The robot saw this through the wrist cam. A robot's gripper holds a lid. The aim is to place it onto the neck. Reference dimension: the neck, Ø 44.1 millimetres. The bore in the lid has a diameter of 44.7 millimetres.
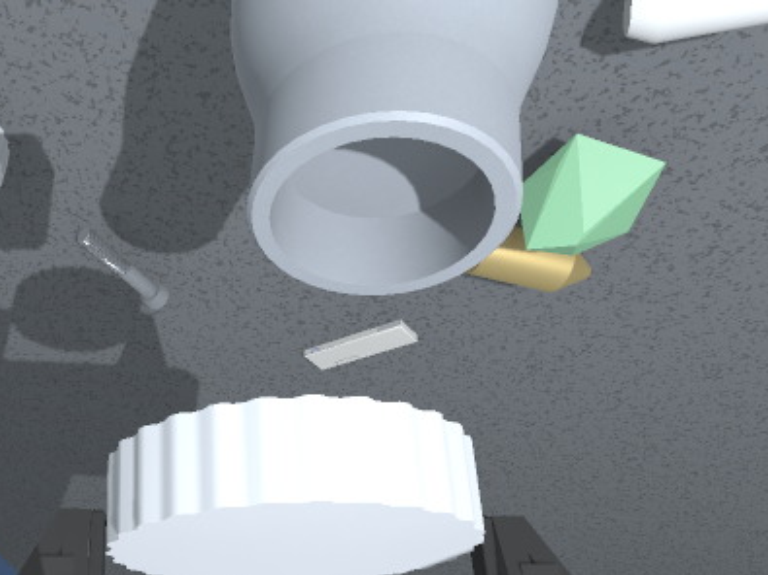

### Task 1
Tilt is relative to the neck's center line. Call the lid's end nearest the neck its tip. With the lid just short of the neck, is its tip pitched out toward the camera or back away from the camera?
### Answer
Out toward the camera
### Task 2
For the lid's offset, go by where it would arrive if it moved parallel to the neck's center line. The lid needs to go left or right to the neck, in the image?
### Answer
Right
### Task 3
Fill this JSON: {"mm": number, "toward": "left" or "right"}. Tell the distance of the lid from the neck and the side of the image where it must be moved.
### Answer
{"mm": 11.8, "toward": "right"}
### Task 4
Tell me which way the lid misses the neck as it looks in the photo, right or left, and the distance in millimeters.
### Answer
Left, 11.8 millimeters
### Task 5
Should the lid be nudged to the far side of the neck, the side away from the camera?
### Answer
Yes
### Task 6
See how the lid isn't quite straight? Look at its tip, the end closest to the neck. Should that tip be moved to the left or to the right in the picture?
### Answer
Right
